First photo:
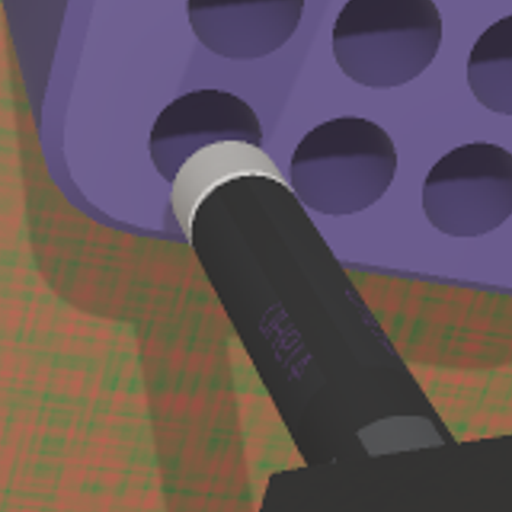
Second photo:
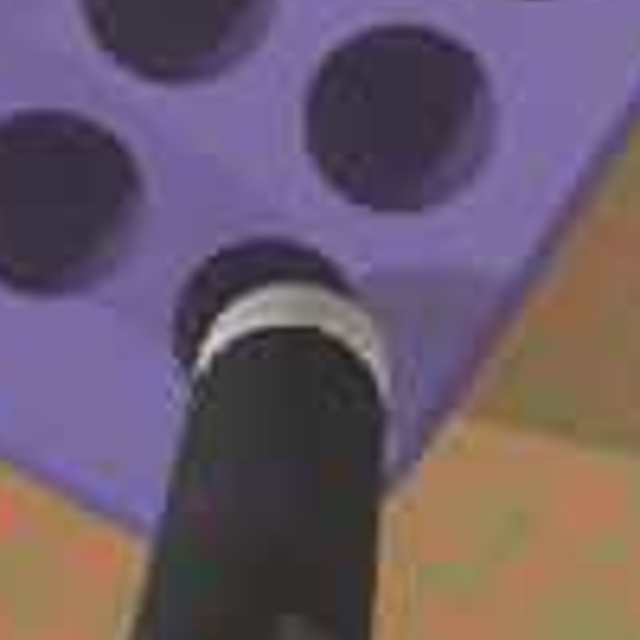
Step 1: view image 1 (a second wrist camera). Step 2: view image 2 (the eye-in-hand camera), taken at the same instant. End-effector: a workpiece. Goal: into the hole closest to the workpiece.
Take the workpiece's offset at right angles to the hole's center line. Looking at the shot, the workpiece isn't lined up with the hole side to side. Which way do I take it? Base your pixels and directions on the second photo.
Left

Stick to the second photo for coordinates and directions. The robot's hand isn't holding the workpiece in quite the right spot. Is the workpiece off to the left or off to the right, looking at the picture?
It's off to the right.

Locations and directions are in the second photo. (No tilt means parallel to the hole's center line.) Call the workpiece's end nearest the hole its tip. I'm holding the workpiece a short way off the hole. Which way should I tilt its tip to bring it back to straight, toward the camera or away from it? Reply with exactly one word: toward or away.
toward

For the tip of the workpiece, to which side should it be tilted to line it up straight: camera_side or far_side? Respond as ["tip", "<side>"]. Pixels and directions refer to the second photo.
["tip", "camera_side"]

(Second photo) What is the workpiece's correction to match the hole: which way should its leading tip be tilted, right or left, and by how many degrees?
Left, 3 degrees

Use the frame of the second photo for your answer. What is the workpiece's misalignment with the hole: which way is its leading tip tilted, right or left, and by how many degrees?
Right, 3 degrees

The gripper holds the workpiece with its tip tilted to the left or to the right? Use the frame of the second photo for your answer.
The tip is tilted to the right.
